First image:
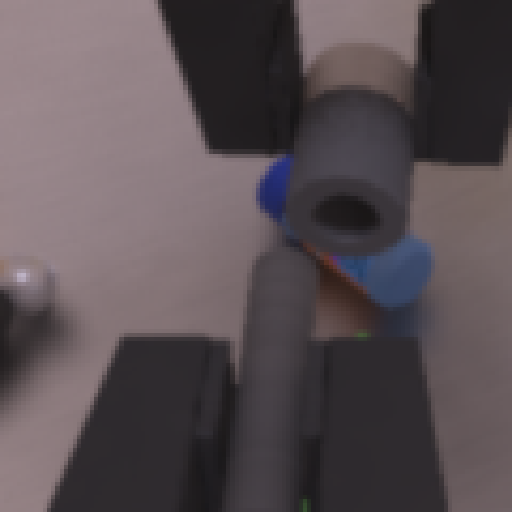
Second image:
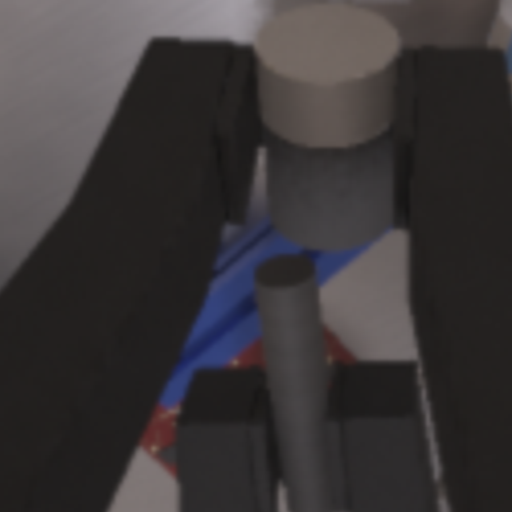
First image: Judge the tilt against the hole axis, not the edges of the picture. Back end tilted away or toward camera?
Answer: toward
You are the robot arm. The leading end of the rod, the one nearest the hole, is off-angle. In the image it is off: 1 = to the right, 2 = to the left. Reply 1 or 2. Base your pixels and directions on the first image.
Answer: 2
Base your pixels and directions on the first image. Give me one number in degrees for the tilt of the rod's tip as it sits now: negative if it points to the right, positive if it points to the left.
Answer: +2.6°
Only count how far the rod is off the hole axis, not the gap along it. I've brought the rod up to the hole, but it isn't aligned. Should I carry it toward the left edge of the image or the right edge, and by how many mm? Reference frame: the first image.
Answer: The right edge, 6.3 mm
